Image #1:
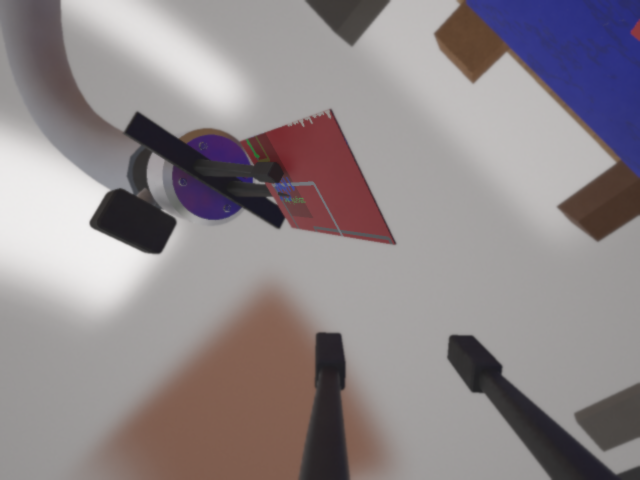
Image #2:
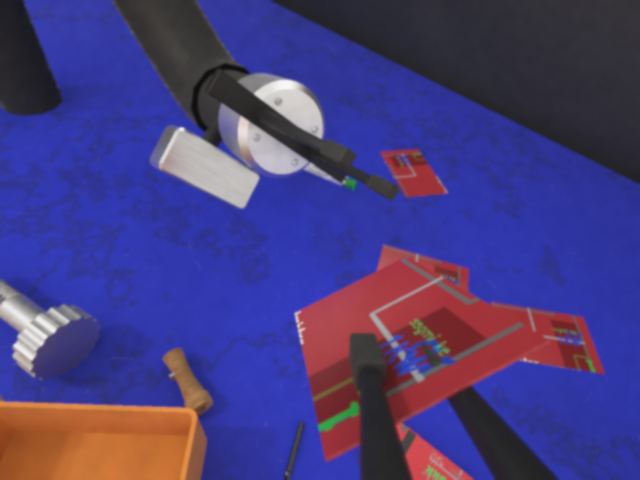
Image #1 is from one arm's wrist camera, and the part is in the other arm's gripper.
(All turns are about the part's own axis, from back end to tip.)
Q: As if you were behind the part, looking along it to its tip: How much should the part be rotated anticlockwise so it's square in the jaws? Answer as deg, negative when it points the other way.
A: -26.9

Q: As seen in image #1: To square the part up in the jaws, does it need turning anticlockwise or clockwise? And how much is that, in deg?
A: Anticlockwise, 26.9°
